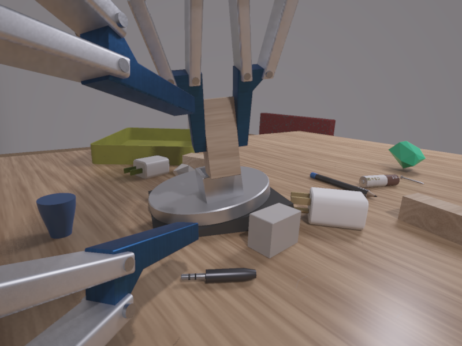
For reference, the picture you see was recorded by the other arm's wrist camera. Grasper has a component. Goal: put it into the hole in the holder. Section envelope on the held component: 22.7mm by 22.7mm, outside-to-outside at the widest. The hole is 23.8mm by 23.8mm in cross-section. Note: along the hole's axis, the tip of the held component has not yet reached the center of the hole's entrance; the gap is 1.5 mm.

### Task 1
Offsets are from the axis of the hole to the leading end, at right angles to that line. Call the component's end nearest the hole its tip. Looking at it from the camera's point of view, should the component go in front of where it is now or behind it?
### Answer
behind

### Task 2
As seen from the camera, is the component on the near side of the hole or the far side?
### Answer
near

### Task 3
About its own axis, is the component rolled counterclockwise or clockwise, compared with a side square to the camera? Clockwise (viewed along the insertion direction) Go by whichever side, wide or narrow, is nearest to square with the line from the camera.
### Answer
counterclockwise

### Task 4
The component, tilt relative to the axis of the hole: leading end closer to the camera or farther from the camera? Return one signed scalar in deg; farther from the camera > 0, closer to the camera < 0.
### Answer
-5

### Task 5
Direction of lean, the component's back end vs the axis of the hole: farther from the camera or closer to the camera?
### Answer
farther

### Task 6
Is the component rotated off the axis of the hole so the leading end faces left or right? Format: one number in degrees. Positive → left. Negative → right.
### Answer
2
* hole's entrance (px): (216, 168)
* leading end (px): (222, 173)
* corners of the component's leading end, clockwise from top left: (206, 173), (232, 168), (240, 174), (211, 179)
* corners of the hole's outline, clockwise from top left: (199, 168), (225, 162), (234, 169), (206, 176)
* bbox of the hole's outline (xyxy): [199, 162, 234, 176]
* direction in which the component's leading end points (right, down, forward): [0.10, 0.97, 0.24]
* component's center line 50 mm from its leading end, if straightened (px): (213, 108)
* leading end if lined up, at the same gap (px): (216, 167)
